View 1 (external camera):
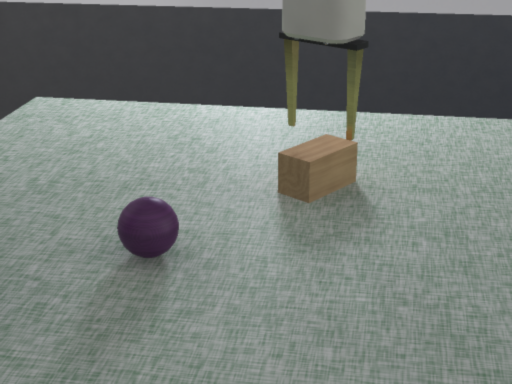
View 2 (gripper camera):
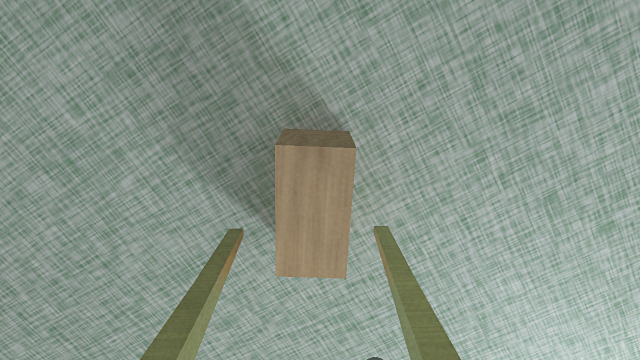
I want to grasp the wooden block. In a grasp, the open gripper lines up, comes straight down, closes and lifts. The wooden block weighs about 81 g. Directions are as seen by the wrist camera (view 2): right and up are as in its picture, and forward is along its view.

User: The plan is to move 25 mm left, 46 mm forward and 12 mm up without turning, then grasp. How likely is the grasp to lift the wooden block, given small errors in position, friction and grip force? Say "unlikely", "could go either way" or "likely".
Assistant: unlikely

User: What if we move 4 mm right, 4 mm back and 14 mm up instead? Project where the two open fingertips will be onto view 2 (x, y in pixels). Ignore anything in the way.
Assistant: (249, 203) and (383, 200)

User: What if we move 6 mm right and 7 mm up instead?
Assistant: (254, 217) and (385, 215)

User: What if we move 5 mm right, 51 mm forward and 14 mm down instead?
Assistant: (269, 240) and (368, 238)

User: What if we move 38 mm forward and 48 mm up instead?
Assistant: (257, 141) and (363, 139)

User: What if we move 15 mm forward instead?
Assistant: (249, 227) and (369, 224)

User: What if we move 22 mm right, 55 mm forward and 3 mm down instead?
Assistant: (296, 223) and (393, 221)

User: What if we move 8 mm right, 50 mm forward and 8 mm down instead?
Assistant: (273, 231) and (373, 229)
